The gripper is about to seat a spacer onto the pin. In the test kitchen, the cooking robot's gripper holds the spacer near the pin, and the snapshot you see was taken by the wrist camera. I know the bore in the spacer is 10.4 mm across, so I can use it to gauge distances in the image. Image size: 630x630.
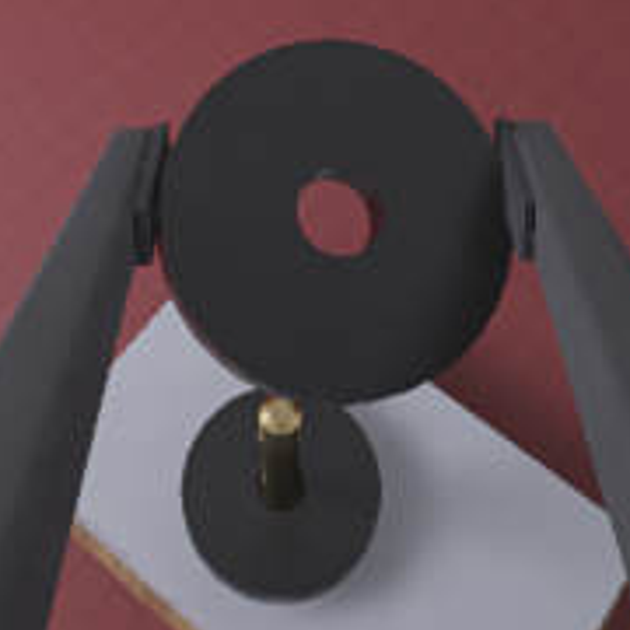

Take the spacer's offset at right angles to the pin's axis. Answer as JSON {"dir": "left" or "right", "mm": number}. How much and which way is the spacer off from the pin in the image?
{"dir": "right", "mm": 6}
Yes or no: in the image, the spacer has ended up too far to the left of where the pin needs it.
No
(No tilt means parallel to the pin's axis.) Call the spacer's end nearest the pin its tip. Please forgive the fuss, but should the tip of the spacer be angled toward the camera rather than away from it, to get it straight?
Yes
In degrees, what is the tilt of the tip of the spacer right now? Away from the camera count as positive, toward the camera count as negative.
+16°
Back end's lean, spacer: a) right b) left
a
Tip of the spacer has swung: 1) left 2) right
1
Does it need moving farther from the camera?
Yes.
